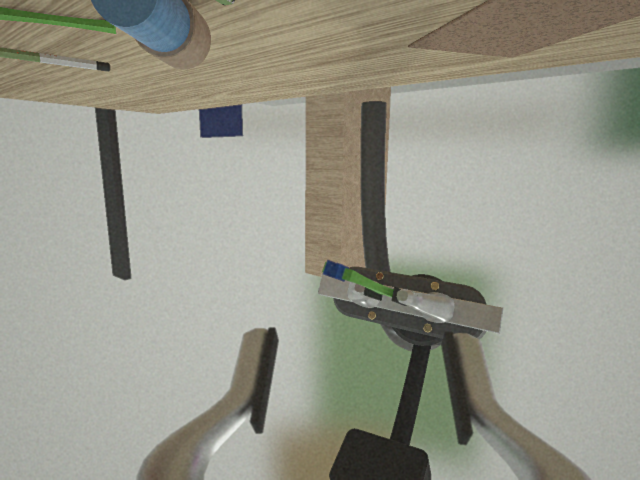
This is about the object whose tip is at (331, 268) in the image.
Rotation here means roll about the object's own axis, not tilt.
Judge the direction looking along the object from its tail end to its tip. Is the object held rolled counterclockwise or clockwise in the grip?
Counterclockwise

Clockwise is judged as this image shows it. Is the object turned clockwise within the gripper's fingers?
Yes

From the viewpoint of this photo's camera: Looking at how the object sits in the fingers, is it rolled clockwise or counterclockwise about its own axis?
Clockwise

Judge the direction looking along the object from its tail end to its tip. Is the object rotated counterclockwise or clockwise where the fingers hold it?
Counterclockwise
